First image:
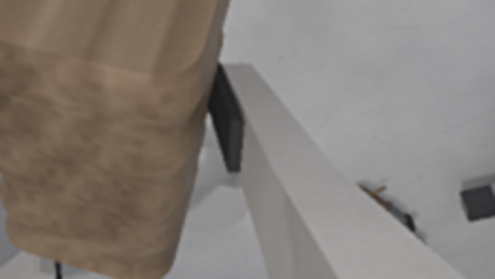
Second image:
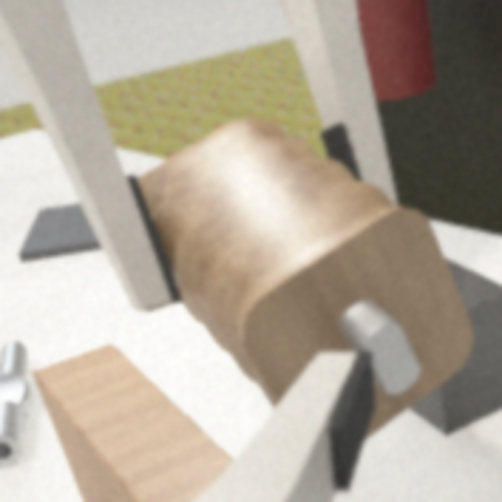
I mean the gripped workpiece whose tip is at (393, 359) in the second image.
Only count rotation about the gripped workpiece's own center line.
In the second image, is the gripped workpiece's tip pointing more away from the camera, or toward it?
Toward
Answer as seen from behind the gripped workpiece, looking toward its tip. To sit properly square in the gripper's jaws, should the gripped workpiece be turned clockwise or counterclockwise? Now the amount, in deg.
Counterclockwise, 17°
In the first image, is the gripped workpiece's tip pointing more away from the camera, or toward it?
Away
